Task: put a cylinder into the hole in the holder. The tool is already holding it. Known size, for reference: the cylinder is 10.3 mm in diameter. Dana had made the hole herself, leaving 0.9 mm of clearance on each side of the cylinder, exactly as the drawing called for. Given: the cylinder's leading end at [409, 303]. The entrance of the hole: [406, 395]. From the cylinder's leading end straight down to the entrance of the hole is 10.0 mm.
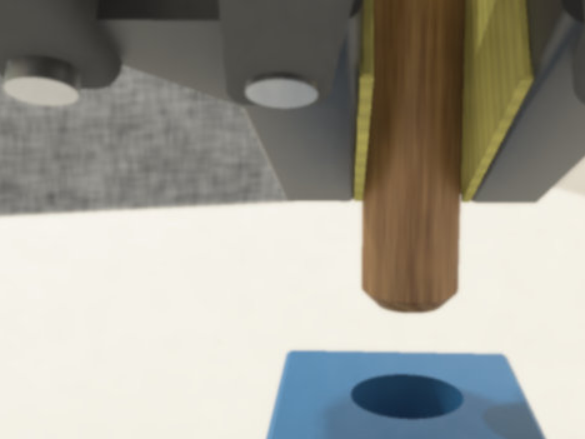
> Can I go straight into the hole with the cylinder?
Yes. It's lined up and straight, so slide it straight in.

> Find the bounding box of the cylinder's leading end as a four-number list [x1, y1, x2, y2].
[377, 294, 441, 313]

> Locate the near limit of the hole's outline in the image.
[406, 419]

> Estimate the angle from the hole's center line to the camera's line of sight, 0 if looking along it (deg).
67°

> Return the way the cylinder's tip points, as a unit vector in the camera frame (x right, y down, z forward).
[-0.01, 0.99, 0.11]

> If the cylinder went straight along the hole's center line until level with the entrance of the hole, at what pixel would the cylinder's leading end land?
[407, 394]
